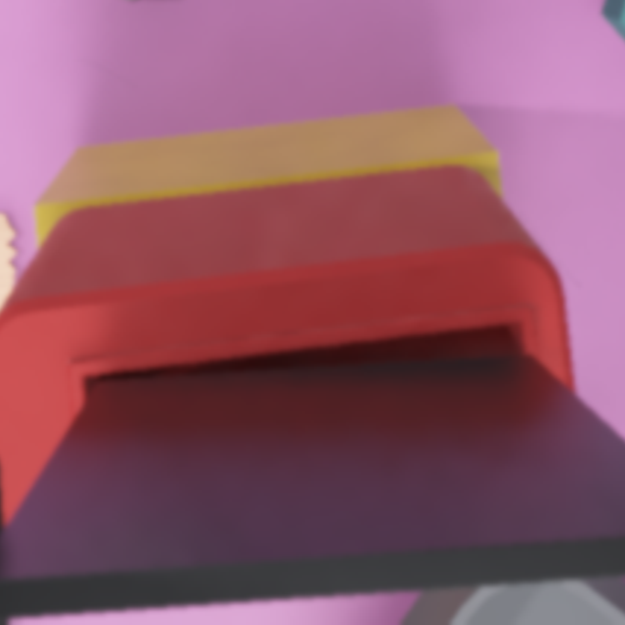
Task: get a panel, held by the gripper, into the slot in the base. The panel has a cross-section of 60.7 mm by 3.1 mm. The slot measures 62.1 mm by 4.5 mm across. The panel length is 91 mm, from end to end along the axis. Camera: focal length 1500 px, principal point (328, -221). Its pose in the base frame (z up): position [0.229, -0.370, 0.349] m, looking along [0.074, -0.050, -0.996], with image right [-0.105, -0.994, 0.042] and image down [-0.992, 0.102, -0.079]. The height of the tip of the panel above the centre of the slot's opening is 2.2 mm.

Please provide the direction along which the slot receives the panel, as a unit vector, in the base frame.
[0.00, 0.00, -1.00]
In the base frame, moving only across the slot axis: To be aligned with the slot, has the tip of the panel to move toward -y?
no
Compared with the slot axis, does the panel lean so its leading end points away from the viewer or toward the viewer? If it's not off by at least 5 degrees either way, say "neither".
away
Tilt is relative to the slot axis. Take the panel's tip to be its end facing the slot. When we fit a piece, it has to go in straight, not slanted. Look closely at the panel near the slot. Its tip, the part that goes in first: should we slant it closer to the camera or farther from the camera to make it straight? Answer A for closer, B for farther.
A
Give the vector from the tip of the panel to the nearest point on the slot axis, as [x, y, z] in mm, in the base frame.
[1.3, 1.4, 0.0]
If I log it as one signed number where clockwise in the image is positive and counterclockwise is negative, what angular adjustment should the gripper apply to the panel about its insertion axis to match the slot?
-3°
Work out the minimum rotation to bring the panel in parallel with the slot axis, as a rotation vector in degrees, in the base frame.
[-1, -8, 0]
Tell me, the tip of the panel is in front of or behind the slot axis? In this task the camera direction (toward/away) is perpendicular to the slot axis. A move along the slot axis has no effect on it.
behind
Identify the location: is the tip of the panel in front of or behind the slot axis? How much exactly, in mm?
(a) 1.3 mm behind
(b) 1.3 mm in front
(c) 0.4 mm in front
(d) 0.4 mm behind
a
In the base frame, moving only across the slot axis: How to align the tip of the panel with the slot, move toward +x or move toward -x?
+x
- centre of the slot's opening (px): (305, 365)
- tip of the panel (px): (316, 378)
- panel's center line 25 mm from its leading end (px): (323, 414)
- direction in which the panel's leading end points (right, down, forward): [-0.04, 0.22, 0.98]
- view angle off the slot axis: 17 degrees
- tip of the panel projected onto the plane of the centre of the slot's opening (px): (316, 373)
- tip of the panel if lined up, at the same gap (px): (305, 370)
